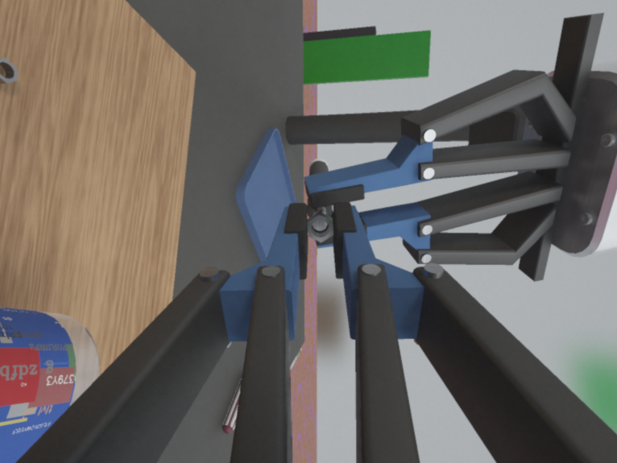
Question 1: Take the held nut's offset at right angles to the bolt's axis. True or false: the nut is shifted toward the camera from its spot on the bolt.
True
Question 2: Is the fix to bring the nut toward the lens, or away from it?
Away from the lens, 2 mm.
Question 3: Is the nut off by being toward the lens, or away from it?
Toward the lens, 2 mm.
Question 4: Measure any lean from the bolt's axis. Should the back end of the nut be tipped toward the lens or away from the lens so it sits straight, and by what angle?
Away from the lens, 9°
